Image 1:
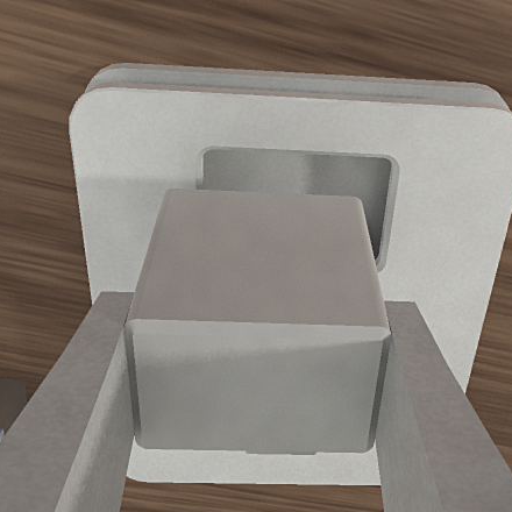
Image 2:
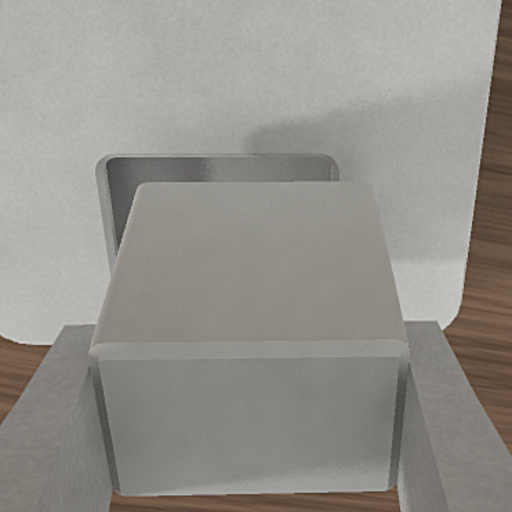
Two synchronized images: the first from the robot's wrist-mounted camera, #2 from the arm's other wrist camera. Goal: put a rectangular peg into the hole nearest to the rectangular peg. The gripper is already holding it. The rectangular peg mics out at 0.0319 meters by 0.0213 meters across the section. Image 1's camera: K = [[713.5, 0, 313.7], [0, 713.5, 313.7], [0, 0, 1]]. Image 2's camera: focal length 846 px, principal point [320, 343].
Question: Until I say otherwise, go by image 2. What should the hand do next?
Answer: Move the rectangular peg 5.6 mm to the left and 2.4 mm further from the camera. Then push it straight in.

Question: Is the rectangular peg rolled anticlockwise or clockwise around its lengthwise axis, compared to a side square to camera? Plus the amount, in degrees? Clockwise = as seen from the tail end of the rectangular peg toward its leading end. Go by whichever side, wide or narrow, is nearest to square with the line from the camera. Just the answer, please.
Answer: anticlockwise, 3.1 deg
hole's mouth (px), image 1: [295, 215]
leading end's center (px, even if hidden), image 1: [262, 247]
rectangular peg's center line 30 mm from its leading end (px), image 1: [258, 356]
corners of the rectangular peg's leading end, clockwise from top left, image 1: [171, 191], [354, 200], [343, 296], [176, 290]
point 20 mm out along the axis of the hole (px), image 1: [298, 274]
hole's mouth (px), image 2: [221, 230]
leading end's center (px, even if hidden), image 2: [258, 247]
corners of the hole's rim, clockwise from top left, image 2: [100, 160], [332, 159], [329, 292], [119, 294]
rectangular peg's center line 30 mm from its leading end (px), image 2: [254, 380]
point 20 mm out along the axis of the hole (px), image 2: [213, 301]
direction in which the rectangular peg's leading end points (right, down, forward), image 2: [-0.04, -0.59, 0.81]
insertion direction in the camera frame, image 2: [-0.04, -0.58, 0.81]
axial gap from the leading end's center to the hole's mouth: 8.7 mm
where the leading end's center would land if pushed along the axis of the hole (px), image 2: [259, 219]
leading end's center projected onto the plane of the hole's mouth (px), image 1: [263, 222]
